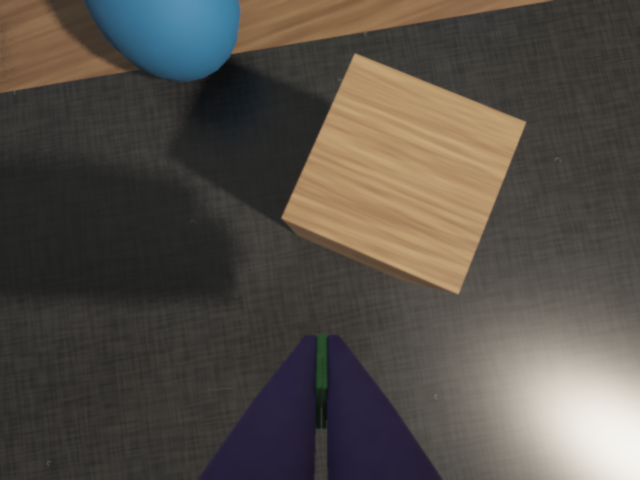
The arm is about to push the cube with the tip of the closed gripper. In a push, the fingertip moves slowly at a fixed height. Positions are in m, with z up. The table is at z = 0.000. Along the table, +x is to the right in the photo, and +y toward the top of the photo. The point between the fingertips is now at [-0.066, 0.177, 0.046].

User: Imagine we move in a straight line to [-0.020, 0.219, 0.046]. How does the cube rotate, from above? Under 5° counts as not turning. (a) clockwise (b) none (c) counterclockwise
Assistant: c
